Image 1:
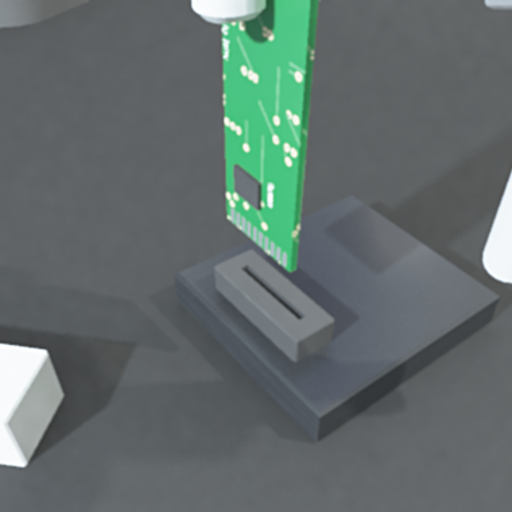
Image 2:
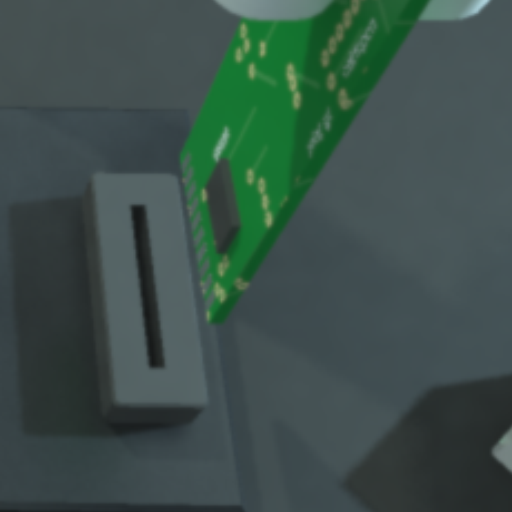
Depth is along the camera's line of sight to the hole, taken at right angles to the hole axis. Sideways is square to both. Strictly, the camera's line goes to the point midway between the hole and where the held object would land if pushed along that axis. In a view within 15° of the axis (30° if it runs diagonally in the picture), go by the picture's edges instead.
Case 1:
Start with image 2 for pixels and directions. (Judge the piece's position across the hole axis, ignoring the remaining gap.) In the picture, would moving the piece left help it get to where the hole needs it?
Yes

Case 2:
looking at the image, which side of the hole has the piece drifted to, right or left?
right

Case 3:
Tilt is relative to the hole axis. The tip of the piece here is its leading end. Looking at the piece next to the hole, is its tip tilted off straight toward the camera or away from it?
Its tip is tilted off toward the camera.

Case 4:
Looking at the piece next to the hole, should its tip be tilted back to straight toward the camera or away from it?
Its tip should be tilted back away from the camera.
